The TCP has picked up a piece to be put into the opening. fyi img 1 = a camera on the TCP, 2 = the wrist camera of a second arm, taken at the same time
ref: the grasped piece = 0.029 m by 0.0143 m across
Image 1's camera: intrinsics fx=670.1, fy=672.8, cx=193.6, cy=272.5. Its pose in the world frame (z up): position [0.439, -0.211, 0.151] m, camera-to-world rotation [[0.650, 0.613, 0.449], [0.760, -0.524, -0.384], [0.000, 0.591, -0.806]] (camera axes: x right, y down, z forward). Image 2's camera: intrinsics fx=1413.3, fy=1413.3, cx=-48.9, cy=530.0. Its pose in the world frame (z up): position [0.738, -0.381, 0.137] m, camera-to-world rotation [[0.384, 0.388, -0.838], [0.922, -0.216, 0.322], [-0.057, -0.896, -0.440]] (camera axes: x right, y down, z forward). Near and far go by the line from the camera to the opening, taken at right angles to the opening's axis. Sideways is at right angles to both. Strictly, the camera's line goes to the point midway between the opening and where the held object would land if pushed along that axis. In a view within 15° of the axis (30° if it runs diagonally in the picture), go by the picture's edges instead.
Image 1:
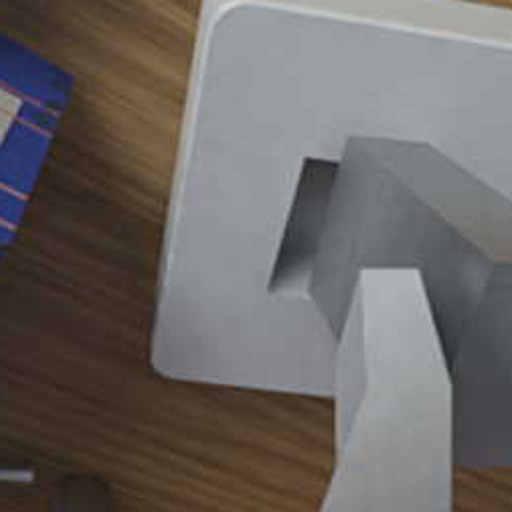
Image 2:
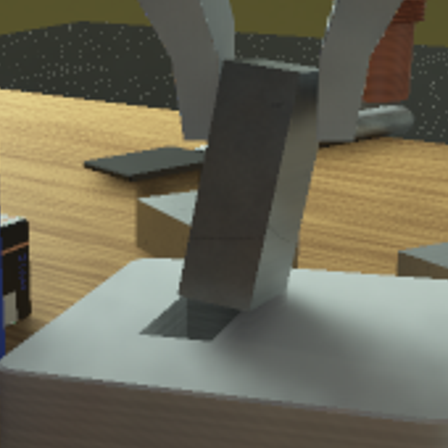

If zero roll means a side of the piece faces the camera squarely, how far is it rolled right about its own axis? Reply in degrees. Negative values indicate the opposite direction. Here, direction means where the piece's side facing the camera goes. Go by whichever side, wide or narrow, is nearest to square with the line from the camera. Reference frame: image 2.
-14

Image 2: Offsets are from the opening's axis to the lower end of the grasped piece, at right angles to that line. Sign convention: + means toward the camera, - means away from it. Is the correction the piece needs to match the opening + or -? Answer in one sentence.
The correction is +.

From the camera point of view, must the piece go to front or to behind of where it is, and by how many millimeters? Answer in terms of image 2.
To front, 4.2 mm

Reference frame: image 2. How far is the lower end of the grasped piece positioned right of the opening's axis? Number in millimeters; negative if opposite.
6.8

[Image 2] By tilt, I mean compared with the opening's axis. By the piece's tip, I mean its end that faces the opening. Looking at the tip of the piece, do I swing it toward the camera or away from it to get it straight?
Away

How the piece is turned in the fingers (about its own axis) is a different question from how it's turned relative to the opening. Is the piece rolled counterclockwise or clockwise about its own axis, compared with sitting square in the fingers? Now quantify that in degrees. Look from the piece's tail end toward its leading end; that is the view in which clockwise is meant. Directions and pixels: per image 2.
clockwise, 8°

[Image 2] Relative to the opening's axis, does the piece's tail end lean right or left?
right
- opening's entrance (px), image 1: (323, 235)
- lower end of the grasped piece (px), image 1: (364, 220)
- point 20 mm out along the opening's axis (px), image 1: (342, 304)
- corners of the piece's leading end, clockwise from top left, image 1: (347, 134), (427, 142), (380, 294), (307, 291)
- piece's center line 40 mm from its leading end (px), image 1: (488, 357)
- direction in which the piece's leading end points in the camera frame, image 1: [-0.16, -0.48, 0.86]
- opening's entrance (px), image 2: (198, 315)
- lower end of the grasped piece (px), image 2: (233, 292)
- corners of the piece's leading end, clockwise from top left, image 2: (177, 295), (219, 275), (286, 290), (248, 311)
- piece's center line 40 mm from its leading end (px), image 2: (277, 84)
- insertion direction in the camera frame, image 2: [0.06, 0.90, 0.44]
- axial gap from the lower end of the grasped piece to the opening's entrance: 3.2 mm
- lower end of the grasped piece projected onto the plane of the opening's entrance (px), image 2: (233, 308)
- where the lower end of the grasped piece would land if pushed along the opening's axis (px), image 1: (360, 210)
